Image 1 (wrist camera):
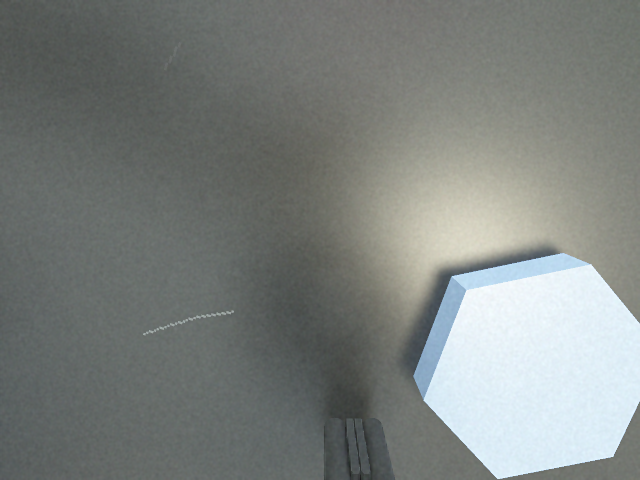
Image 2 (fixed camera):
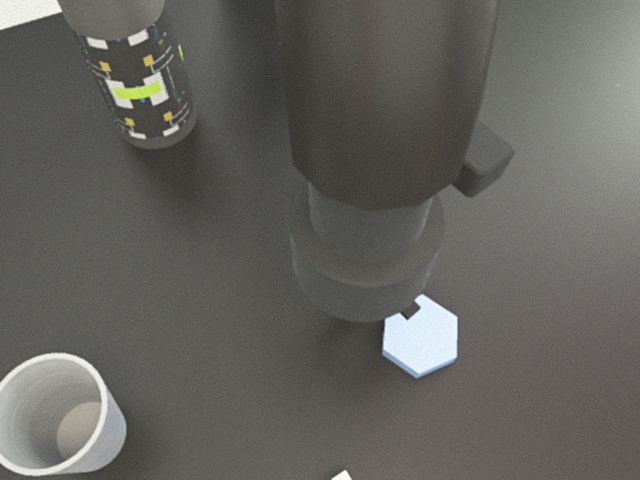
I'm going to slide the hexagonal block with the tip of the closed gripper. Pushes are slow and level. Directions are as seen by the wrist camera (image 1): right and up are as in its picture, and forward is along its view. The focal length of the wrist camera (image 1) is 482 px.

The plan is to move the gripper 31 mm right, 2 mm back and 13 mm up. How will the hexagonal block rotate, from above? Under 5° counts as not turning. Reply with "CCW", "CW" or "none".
none
